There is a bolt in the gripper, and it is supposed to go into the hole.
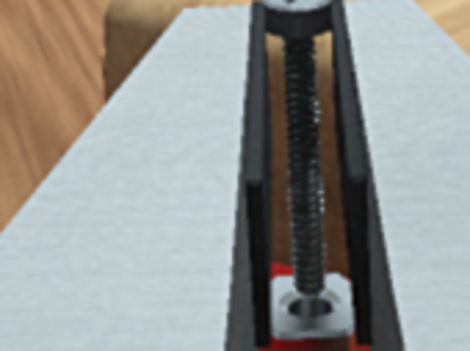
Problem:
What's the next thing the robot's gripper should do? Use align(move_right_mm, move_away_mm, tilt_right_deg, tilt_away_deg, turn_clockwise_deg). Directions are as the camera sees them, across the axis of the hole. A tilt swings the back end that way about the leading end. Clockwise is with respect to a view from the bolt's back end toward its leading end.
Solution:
align(0.0, 0.0, 0, 0, 0)
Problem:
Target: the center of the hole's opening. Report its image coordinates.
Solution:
x=310, y=301
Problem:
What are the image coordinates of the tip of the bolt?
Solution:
x=309, y=290
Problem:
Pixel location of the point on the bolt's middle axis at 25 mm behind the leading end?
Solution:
x=298, y=23
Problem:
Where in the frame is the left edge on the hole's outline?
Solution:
x=286, y=302
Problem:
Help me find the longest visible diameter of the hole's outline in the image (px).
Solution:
46 px
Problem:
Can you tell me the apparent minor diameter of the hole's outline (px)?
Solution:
23 px
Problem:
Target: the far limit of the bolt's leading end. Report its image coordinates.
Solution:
x=309, y=282
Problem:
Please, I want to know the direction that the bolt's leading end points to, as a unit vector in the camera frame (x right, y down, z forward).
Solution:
[0.06, 0.97, 0.23]
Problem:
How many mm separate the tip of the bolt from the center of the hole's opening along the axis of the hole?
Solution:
1.1 mm
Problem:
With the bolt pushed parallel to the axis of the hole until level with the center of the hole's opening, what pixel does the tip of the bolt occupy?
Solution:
x=310, y=302
